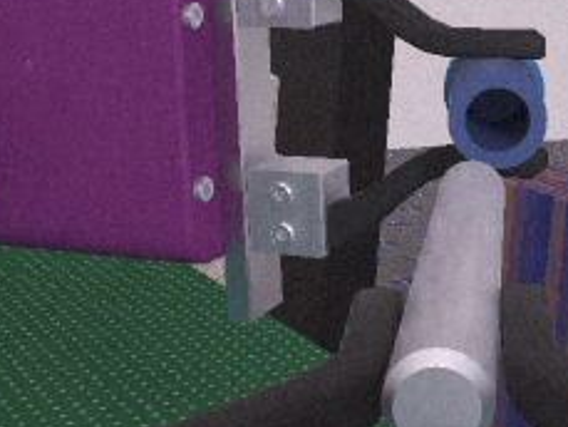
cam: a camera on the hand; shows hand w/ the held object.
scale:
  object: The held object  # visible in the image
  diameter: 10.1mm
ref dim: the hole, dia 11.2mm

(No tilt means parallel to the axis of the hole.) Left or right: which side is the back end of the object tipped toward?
Left

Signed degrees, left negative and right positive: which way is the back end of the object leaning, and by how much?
-2°

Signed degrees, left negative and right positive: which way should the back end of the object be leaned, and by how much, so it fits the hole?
+2°

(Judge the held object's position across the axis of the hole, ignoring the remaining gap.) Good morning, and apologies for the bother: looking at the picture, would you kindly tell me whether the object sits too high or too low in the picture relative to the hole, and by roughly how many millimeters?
Too low, by 7.5 mm

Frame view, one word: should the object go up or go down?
up

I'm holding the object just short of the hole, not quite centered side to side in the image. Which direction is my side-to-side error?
Leftward.
